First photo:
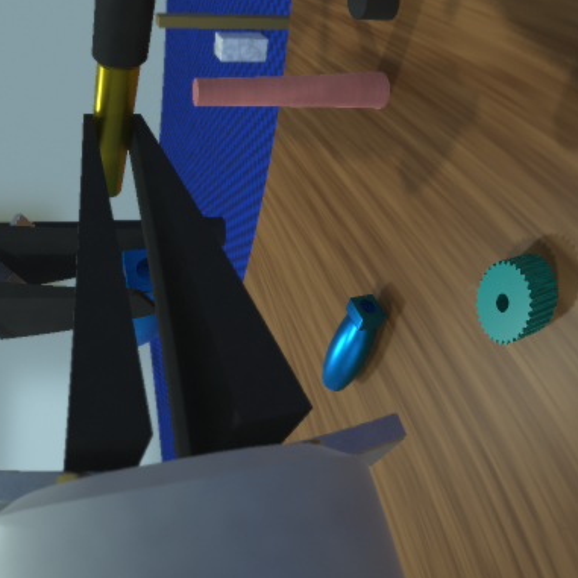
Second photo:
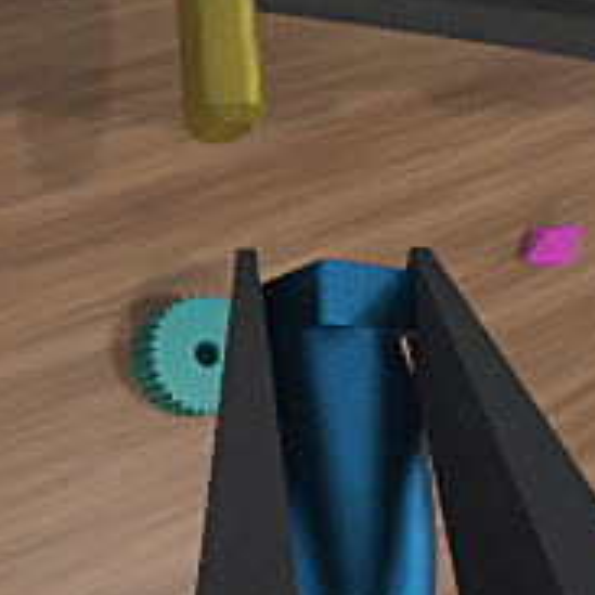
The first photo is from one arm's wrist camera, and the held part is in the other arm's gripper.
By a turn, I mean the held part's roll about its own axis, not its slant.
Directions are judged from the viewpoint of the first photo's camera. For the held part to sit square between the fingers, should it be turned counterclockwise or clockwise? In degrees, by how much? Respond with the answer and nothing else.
Clockwise, 27.5°
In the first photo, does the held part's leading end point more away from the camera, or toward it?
Toward
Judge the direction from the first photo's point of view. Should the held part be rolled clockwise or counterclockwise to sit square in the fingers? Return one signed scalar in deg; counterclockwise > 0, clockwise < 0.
-27.5
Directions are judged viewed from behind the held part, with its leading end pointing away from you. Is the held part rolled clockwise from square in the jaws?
Yes
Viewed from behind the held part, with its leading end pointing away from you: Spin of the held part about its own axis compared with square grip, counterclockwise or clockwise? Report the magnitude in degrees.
Clockwise, 27.5°
